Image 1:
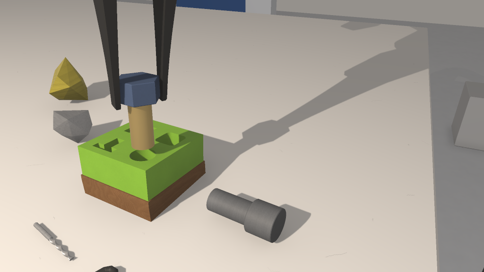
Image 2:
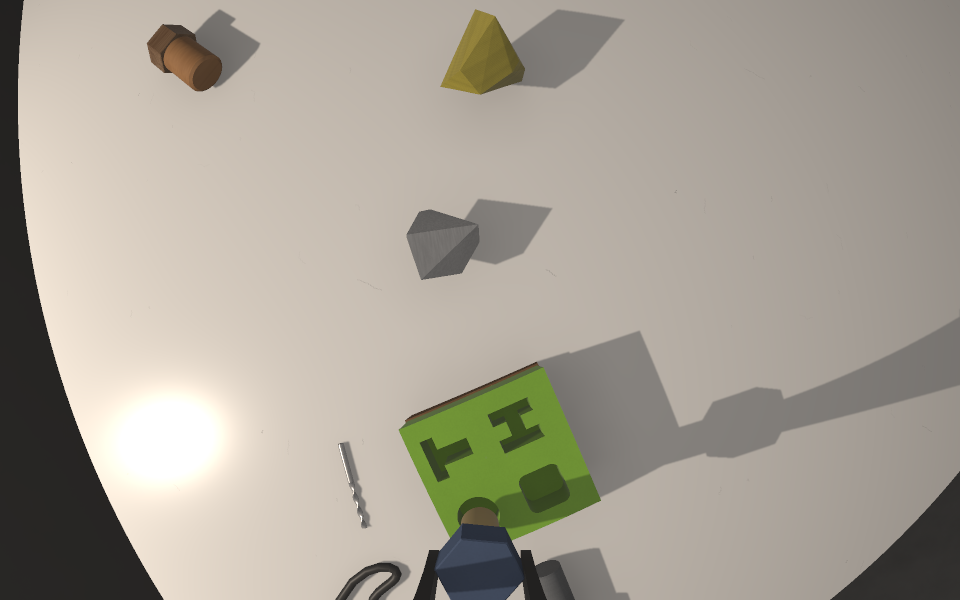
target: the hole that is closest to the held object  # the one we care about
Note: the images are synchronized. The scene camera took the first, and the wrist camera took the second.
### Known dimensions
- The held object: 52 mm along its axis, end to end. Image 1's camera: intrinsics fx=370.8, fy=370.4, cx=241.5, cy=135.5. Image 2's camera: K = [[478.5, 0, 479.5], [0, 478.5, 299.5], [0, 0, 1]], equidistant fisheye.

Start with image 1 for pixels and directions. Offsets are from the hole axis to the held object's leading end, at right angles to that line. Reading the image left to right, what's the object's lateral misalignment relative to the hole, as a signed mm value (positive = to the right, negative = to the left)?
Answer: +0.7 mm

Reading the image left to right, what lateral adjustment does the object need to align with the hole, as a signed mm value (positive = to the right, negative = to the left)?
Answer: -0.7 mm

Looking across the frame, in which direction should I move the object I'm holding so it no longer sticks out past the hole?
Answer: To the left.
